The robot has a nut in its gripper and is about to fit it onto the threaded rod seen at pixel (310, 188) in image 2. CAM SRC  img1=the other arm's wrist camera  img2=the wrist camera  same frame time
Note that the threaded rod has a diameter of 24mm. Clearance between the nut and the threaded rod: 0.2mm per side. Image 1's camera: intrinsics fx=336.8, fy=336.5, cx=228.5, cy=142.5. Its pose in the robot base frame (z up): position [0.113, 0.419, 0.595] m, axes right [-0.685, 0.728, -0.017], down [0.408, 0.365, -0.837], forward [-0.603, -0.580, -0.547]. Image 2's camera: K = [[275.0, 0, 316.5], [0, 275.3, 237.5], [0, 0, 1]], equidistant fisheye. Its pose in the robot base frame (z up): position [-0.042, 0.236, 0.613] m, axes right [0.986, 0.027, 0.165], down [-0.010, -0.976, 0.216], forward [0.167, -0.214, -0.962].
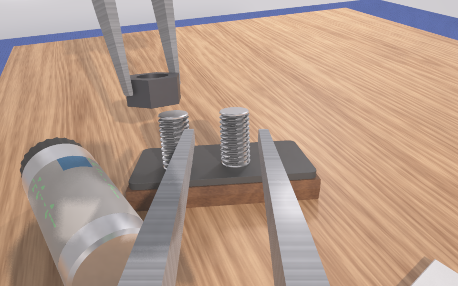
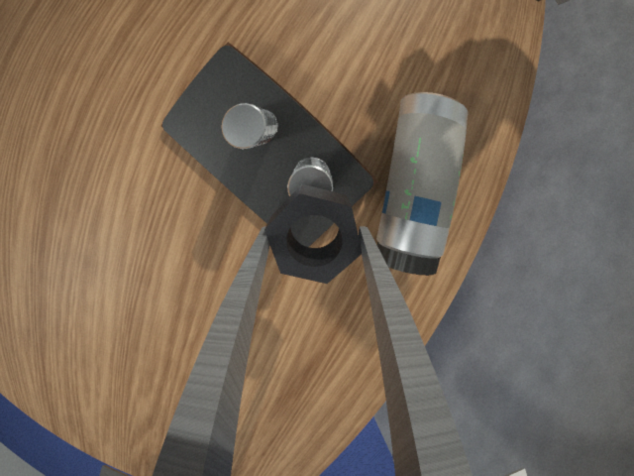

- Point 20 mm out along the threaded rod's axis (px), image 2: [309, 197]
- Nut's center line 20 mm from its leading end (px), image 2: [314, 241]
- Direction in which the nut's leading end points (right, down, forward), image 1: [0.04, 0.94, 0.33]
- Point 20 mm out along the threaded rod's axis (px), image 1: [170, 87]
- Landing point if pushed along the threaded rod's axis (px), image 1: [156, 111]
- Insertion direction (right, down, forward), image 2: [0.00, -0.38, 0.92]
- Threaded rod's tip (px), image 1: [173, 113]
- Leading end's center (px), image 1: [155, 102]
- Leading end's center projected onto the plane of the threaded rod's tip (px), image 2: [314, 221]
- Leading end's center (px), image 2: [314, 225]
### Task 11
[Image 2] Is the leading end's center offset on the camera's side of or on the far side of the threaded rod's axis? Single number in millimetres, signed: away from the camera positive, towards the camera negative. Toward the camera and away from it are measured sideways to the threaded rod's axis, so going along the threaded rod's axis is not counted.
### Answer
17
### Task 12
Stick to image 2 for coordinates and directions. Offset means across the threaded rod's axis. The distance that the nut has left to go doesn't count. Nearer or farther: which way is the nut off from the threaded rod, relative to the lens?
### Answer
Farther
